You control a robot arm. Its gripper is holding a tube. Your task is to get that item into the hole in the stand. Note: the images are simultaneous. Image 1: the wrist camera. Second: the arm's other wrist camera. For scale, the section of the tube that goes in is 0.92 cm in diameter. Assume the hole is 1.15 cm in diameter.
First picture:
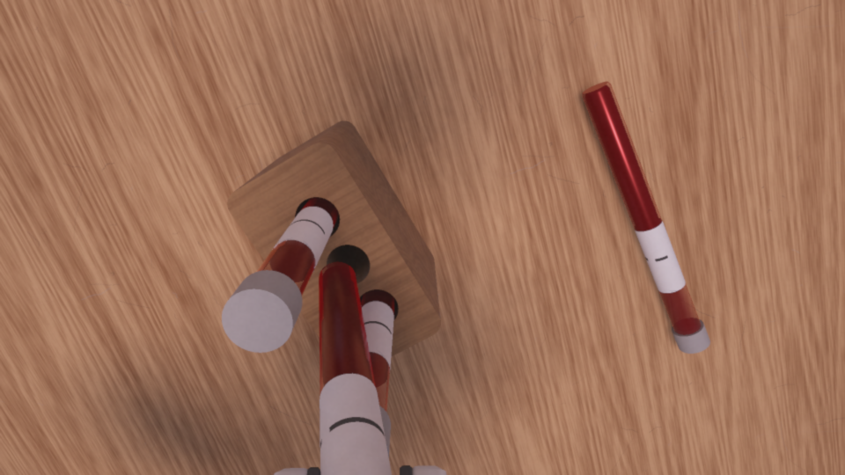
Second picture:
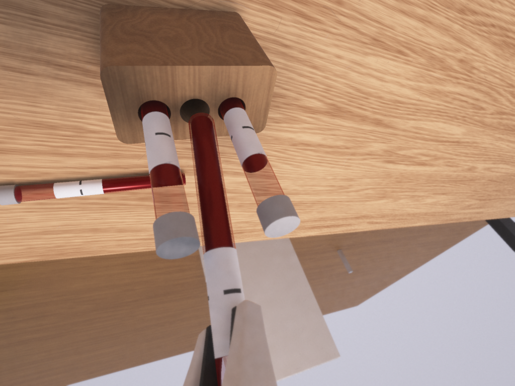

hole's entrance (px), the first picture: (348, 265)
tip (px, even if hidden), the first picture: (337, 277)
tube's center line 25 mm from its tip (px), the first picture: (341, 324)
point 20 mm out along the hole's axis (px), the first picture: (338, 297)
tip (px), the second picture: (201, 121)
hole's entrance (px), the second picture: (195, 111)
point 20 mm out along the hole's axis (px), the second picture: (205, 146)
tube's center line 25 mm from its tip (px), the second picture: (209, 177)
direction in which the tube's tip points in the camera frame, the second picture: [-0.20, -0.86, 0.47]
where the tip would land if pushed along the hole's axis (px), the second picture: (197, 107)
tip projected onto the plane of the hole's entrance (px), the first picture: (341, 265)
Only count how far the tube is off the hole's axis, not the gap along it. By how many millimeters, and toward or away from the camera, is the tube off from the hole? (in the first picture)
0.8 mm away from the camera.
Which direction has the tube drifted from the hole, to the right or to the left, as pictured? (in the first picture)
It has drifted to the left.
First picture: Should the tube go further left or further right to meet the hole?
right
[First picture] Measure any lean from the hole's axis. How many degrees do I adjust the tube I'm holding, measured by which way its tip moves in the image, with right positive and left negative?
9°
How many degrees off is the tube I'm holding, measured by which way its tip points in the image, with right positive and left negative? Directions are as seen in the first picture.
-9°
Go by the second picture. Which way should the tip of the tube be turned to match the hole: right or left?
Left
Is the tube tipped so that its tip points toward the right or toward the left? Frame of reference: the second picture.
Its tip points toward the right.
